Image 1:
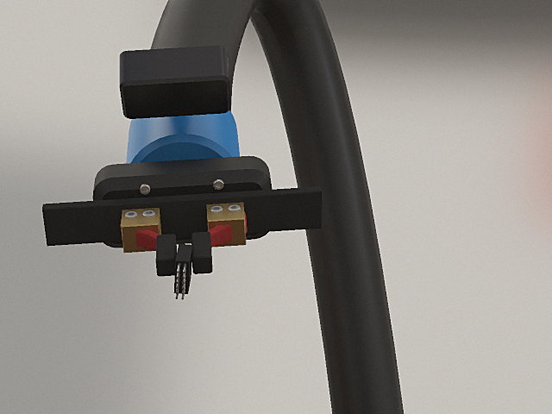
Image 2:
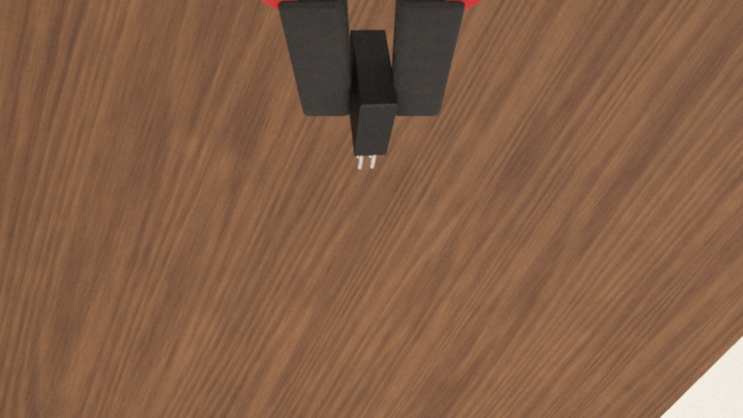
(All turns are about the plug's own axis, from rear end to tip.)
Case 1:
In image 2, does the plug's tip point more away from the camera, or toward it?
away
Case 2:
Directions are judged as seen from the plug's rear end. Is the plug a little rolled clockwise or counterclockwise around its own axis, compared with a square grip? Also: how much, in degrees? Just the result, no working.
6° counterclockwise
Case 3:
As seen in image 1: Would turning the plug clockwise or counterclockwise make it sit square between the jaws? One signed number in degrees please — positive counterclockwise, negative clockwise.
6
